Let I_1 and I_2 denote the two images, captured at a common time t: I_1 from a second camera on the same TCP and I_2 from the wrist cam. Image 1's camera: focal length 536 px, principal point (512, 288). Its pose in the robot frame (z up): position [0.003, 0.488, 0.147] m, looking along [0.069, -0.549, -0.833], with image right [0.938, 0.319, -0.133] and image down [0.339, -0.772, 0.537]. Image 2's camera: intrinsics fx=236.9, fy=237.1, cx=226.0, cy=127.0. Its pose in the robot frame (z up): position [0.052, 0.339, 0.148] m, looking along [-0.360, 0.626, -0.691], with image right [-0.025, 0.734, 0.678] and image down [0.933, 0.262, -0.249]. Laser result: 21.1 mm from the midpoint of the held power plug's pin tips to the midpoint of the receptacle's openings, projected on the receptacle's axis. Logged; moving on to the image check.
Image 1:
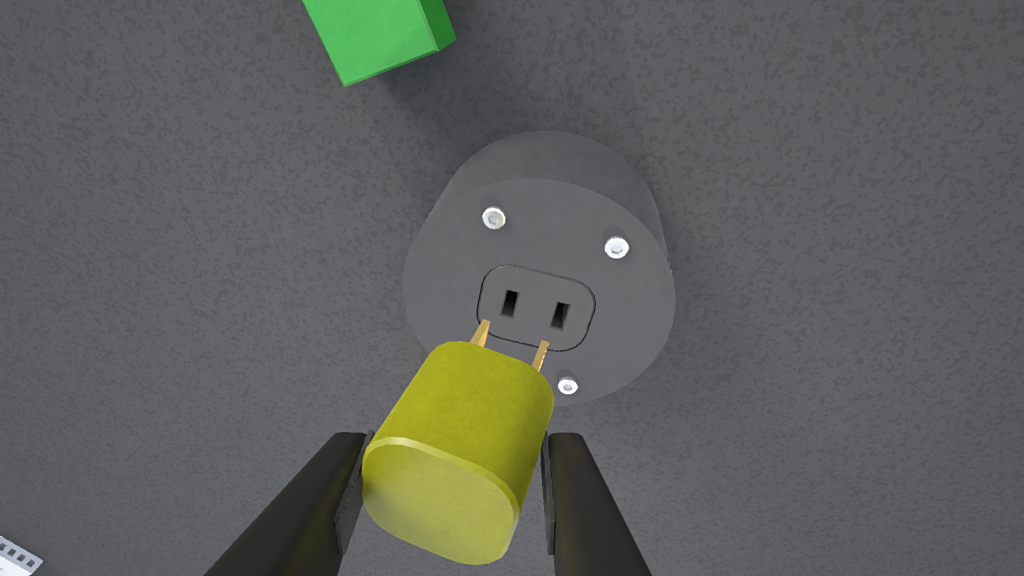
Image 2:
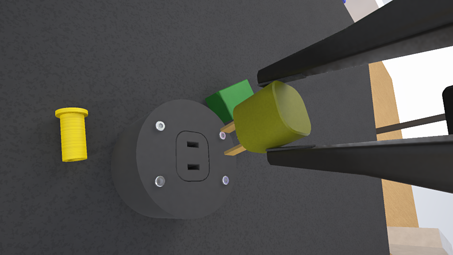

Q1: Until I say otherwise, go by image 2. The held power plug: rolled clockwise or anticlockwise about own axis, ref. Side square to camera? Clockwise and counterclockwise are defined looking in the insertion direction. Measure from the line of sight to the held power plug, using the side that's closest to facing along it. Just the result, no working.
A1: clockwise
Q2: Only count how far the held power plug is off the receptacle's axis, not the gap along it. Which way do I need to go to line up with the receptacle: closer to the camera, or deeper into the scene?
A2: Closer to the camera.
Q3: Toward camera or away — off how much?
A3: 7 mm away from the camera.
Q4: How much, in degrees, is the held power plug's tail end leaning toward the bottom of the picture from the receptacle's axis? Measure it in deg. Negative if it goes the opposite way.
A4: -8
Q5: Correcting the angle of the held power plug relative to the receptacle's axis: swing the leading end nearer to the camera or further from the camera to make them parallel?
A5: further
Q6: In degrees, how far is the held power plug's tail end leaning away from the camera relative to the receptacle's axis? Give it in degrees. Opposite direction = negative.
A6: +3
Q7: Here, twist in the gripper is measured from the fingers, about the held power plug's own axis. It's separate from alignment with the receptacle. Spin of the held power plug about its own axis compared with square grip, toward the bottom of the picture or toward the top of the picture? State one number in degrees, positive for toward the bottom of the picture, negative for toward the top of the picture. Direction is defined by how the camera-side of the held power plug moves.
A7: -12
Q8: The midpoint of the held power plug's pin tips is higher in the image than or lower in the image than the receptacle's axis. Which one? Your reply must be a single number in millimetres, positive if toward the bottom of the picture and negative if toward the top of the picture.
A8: -2
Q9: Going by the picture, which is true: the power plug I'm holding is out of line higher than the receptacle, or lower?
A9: higher
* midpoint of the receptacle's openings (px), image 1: (534, 310)
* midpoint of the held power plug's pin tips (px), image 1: (513, 341)
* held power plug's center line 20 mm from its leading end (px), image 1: (482, 406)
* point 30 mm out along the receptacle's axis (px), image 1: (520, 396)
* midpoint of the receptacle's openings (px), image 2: (193, 155)
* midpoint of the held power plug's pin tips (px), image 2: (226, 142)
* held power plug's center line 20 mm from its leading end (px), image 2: (254, 127)
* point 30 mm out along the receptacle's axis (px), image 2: (230, 145)
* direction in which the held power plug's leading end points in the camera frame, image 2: [-0.66, 0.39, 0.64]
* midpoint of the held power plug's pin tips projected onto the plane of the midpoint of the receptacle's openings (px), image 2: (201, 149)
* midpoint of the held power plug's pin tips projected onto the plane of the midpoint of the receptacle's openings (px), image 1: (524, 286)
